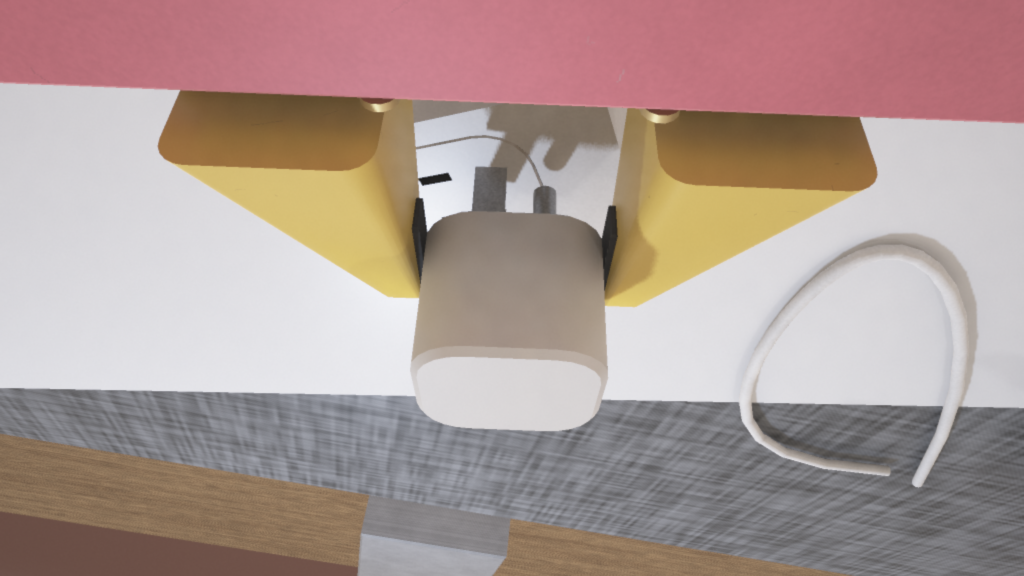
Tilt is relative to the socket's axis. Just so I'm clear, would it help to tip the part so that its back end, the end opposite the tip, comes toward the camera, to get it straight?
Yes
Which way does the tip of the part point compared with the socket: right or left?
Left
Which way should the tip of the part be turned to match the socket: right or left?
Right
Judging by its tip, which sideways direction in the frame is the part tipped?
Left
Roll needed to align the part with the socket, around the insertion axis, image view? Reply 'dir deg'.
ccw 20.6
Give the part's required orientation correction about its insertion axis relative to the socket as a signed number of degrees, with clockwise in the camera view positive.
-20.6°
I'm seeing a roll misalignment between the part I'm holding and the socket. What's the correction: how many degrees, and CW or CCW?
20.6° CCW
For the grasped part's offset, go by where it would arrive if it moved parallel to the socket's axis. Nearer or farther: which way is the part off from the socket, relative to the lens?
Nearer
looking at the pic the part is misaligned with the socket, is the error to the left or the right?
to the right
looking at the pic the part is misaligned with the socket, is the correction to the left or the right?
to the left
